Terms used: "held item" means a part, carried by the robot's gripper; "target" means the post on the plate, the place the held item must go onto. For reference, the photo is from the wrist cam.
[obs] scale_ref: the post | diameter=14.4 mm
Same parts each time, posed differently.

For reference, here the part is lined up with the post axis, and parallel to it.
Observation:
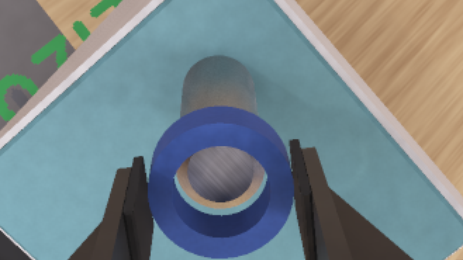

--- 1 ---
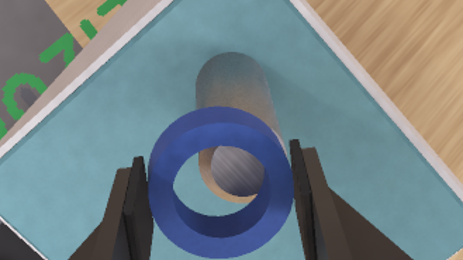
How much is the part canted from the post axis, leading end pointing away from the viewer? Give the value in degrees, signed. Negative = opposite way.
0.1
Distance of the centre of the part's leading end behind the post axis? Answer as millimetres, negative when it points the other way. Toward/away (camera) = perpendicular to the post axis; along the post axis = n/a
0.3
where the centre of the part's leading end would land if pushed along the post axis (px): [217, 171]
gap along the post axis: 0.7 mm

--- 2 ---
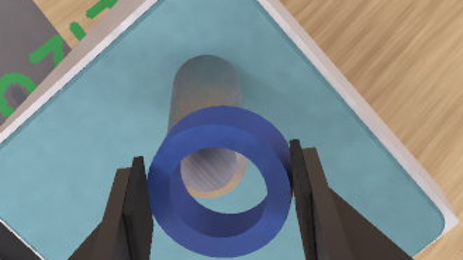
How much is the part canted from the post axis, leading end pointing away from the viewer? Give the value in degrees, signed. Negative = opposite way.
-2.1
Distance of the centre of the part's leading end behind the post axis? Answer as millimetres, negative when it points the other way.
-2.9
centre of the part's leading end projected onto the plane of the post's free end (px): [225, 147]
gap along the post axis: 11.4 mm

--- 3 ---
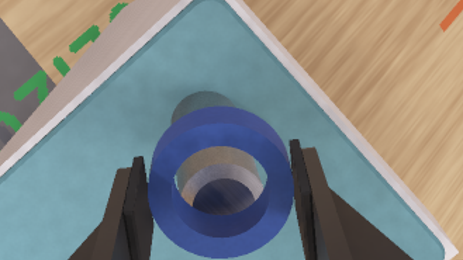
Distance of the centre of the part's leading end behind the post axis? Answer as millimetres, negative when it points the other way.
-7.5
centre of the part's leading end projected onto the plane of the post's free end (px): [219, 165]
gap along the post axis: 3.0 mm

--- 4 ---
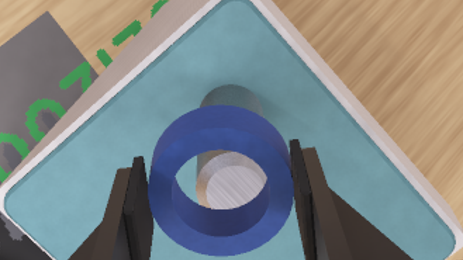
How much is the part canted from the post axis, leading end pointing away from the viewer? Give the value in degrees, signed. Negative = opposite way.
-6.0
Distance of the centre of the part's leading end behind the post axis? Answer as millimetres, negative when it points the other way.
-12.3
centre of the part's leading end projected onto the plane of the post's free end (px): [220, 128]
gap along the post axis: 19.7 mm

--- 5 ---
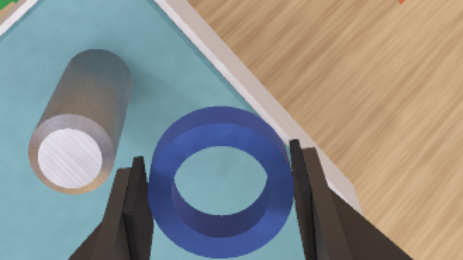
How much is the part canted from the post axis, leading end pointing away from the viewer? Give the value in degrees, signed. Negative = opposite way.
0.0
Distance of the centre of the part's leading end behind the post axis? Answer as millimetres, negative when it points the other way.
-5.6
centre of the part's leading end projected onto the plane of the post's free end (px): [220, 153]
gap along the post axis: 8.8 mm

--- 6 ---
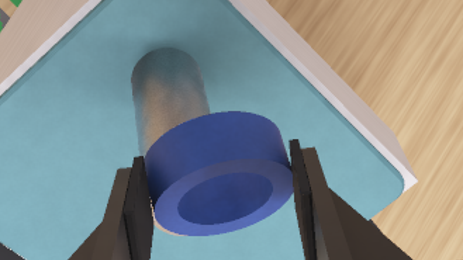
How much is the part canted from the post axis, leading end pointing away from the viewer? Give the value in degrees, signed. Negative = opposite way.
-25.2
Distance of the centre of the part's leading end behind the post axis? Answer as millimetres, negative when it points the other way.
-13.4
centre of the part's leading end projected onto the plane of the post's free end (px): [208, 136]
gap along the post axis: 4.8 mm

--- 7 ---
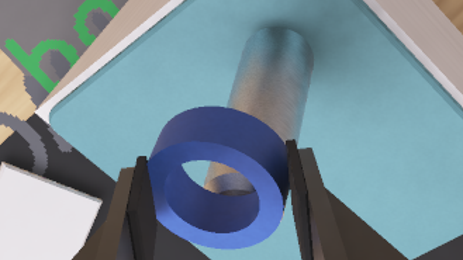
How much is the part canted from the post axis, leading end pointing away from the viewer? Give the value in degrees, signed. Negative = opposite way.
-1.4
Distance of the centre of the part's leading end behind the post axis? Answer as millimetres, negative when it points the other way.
-11.6
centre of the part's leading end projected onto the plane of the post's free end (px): [226, 155]
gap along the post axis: 1.4 mm
